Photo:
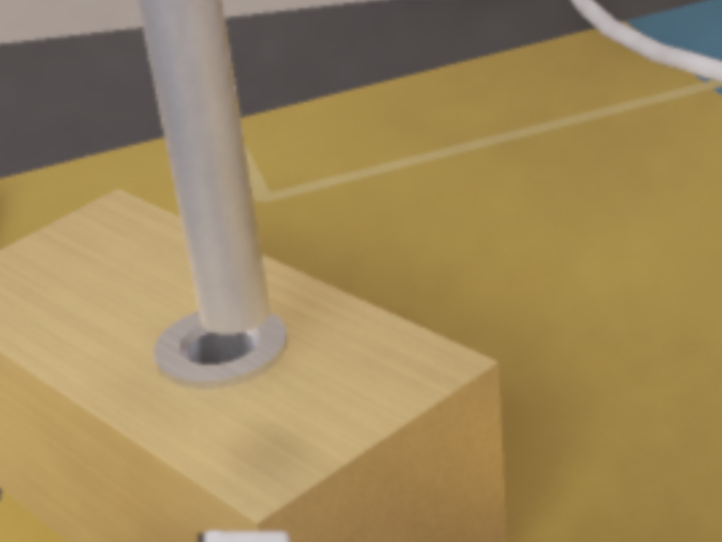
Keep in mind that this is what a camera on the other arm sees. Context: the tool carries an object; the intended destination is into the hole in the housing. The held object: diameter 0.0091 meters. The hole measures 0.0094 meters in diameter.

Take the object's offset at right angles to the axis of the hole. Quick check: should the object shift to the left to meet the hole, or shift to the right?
It should shift to the left.
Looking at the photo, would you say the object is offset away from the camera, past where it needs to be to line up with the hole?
No
